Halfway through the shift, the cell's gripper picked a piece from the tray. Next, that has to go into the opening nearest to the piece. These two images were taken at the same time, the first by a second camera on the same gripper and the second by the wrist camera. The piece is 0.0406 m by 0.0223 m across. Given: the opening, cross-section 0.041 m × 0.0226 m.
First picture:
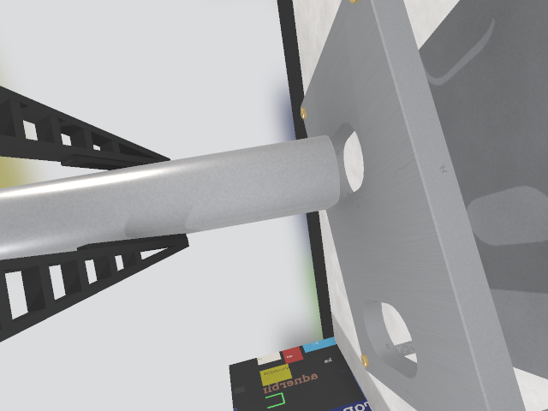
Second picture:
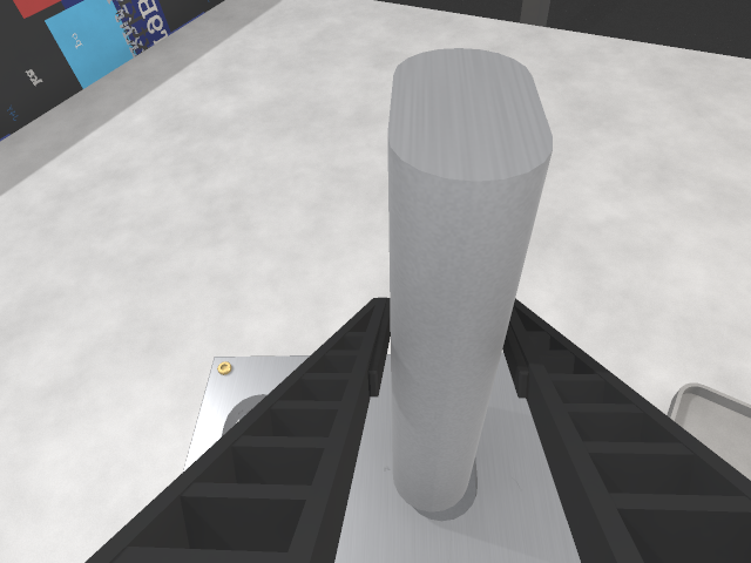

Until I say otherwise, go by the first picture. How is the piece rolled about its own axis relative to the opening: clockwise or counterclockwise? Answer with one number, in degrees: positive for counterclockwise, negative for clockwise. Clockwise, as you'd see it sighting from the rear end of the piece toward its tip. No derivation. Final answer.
-1.6

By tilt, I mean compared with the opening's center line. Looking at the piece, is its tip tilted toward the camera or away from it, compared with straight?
toward
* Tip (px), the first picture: (326, 175)
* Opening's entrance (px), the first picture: (341, 164)
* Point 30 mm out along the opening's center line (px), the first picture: (259, 180)
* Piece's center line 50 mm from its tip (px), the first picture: (184, 199)
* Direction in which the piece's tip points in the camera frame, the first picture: [0.98, -0.17, 0.06]
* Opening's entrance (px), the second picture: (438, 451)
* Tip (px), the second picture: (430, 443)
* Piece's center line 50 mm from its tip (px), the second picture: (440, 343)
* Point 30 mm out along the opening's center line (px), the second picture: (440, 409)
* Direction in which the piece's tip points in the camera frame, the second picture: [0.01, 0.69, 0.72]
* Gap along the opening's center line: 6.5 mm
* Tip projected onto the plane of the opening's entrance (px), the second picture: (430, 451)
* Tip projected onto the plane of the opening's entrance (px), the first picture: (343, 171)

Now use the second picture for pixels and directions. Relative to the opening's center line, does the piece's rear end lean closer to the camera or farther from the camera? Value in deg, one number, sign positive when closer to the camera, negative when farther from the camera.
-4.9
